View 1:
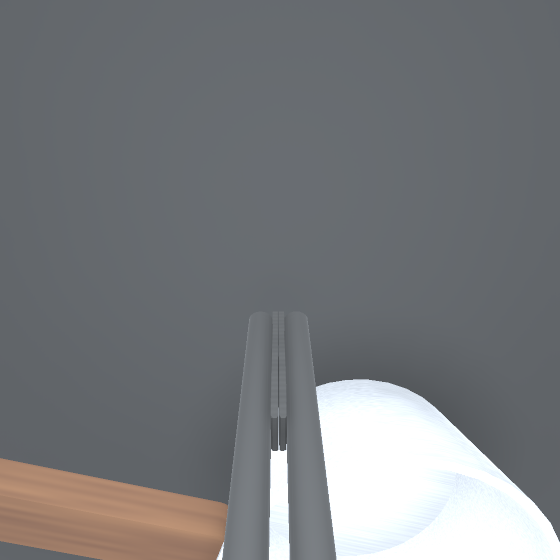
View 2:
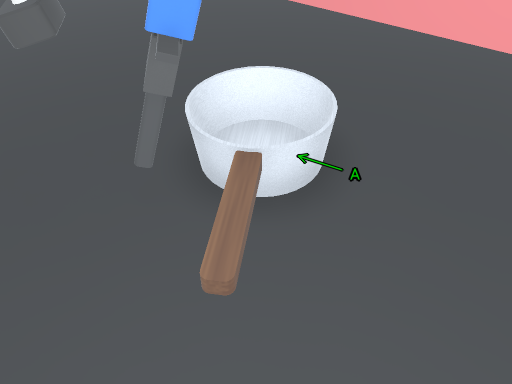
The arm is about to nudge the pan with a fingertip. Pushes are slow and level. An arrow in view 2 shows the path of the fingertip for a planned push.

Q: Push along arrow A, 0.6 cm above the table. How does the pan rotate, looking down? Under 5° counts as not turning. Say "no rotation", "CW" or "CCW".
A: CCW
